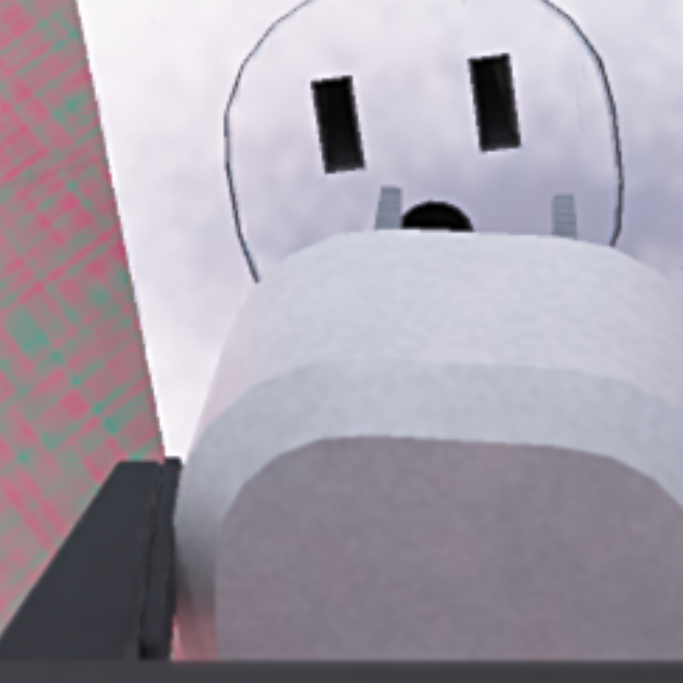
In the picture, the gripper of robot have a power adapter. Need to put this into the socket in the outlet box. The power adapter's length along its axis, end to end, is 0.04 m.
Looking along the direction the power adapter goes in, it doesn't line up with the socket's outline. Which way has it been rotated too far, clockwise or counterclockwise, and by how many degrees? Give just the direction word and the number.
clockwise 9
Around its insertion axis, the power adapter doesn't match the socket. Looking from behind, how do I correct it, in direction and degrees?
Counter-clockwise by 9°
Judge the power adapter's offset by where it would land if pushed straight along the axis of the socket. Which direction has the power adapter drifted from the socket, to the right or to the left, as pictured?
It has drifted to the right.
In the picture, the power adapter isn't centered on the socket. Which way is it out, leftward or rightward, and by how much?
Rightward, 2 mm
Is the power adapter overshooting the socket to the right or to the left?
right
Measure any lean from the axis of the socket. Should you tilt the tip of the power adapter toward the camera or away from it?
toward
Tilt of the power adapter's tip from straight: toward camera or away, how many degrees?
Away, 2°
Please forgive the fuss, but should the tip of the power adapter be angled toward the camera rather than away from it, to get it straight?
Yes
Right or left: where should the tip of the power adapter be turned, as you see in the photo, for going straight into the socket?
left
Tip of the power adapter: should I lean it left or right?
Left.
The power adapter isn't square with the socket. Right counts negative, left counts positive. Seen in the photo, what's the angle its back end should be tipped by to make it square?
-6°
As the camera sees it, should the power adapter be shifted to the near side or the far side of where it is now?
the near side
